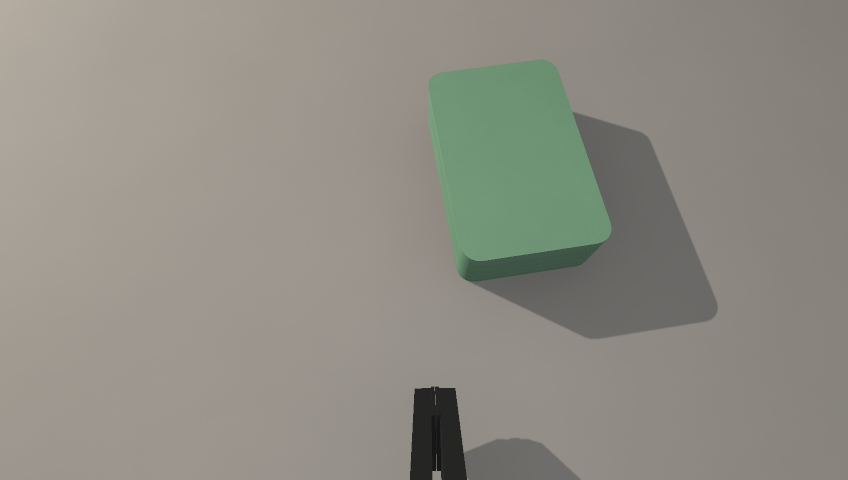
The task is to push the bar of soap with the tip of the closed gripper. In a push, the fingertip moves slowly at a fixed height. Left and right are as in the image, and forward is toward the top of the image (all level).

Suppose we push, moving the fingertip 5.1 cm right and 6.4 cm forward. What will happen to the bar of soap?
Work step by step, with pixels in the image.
The push goes from [435, 412] to [559, 242].
In the image, it goes mostly up.
The center of mass is at [507, 167].
The push's line passes right of the center of mass.
Pushing up, right of the center of mass, turns it counterclockwise.
Answer: It slides, and turns counterclockwise by about 15° (seen from above).
